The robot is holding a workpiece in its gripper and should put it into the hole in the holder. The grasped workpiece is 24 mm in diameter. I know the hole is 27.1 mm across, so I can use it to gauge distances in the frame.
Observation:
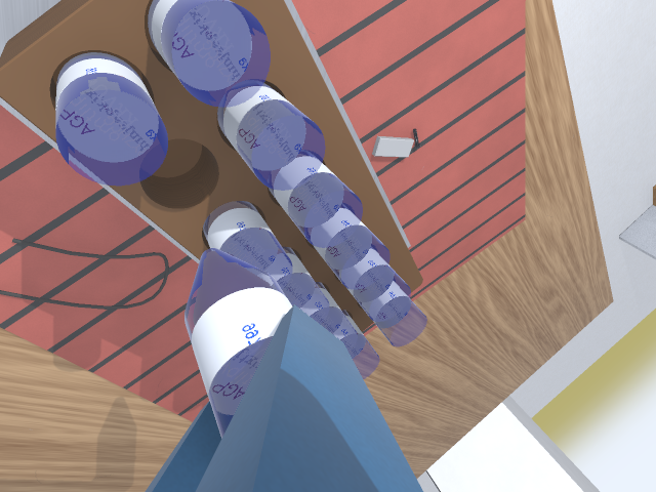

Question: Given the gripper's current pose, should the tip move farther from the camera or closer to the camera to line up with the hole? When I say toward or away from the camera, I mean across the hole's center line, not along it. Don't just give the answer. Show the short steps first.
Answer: Tip at (211, 256), hole at (181, 175)
Gap along the axis ≈ 44.5 mm
Pushed straight in, it lands at (179, 185)
Its miss has a component of 8.6 px farther from the camera
Scale that way ≈ 2.57 px/mm
Offset = 8.6 / 2.57 = 3.3 mm
So: closer
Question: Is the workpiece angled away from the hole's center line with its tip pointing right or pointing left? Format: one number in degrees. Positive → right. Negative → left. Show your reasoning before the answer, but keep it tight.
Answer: Tip at (211, 256)
30 mm back along its center line: (245, 330)
If it were straight, that would be at (245, 331)
The difference has a component of 1.0 px right
At about 4.47 px/mm, that's 1.0 / 4.47 = 0.2 mm
Its rear end leans asin(0.2 / 30) = 0° that way
So: 0
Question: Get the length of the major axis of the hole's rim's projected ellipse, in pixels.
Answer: 80 px
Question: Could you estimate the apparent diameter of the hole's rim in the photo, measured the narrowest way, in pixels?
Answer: 70 px
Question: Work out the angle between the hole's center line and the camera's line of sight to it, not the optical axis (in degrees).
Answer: 28°
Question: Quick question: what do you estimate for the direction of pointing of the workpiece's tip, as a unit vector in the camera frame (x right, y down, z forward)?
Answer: [-0.46, -0.55, 0.69]
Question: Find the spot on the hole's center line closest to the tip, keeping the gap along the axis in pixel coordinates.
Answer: (214, 245)
